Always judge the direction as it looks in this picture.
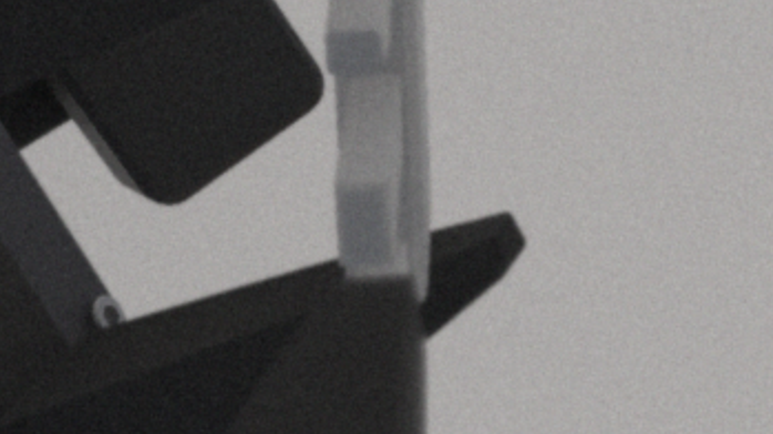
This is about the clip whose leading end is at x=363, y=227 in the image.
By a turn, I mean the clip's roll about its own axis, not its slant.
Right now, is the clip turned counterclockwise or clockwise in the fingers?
Clockwise
